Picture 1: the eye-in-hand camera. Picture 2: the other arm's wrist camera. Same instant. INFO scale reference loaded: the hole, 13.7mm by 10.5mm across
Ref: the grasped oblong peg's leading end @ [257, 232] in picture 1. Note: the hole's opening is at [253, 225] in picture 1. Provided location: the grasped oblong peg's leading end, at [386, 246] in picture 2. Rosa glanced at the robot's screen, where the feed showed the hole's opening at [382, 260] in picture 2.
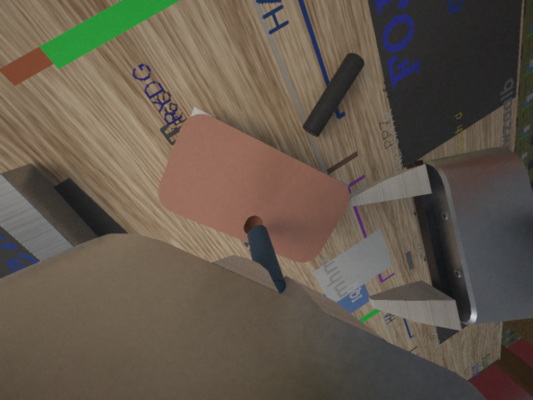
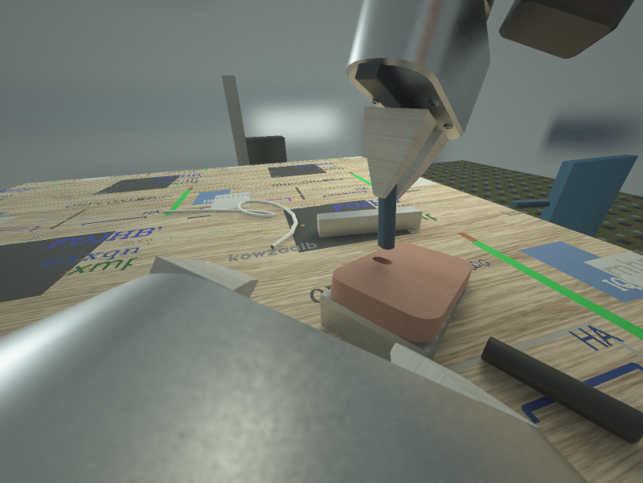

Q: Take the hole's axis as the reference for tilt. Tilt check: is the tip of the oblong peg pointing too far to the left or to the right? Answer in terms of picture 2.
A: right
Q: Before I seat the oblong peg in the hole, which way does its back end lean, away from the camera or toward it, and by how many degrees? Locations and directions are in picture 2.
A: Toward the camera, by 7 degrees.
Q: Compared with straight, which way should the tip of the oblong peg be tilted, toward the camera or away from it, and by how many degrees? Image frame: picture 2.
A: Toward the camera, 7°
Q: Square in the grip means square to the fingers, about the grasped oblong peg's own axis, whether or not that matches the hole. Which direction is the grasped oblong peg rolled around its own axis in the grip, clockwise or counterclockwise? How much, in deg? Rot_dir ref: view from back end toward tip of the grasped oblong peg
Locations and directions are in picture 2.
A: clockwise, 30°
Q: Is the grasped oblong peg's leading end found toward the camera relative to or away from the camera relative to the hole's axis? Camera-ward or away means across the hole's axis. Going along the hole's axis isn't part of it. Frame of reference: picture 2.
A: toward
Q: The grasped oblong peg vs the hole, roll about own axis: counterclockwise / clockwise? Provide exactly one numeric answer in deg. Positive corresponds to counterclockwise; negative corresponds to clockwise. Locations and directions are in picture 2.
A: -29
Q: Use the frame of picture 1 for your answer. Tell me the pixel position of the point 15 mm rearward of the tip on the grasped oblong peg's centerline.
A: [261, 249]
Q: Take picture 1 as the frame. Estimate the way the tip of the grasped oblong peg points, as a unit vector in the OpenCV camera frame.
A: [-0.19, -0.43, 0.88]
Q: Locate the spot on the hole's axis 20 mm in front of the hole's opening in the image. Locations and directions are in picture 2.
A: [388, 232]
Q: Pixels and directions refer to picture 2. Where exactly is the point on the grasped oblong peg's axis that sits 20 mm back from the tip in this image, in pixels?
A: [386, 217]
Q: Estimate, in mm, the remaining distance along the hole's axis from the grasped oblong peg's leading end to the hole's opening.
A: 11 mm
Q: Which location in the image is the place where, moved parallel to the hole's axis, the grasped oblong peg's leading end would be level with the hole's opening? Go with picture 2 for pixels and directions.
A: [383, 261]
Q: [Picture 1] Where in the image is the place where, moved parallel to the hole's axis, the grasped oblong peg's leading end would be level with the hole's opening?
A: [256, 225]
